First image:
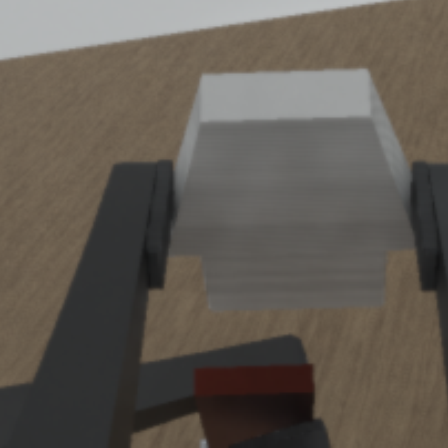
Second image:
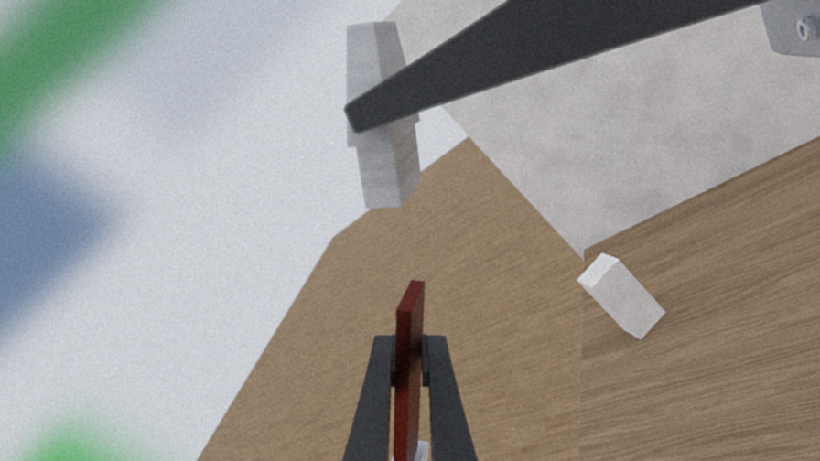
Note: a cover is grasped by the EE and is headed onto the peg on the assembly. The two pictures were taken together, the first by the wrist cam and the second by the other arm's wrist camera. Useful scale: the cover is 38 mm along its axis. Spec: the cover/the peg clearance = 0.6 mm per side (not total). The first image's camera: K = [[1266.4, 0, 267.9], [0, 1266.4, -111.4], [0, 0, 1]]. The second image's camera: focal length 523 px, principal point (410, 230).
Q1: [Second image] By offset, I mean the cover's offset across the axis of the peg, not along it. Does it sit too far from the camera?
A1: Yes.
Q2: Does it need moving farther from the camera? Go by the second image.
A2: No.
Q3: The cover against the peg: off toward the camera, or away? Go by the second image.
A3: away
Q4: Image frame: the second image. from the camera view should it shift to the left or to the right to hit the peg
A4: to the right
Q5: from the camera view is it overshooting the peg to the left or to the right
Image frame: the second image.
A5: to the left
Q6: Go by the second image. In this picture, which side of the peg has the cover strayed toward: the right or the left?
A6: It has strayed toward the left.
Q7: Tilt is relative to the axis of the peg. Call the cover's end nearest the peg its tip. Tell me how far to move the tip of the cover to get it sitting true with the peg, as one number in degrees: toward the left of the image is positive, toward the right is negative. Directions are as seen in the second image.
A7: 8°
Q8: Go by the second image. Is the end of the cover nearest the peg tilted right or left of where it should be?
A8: right
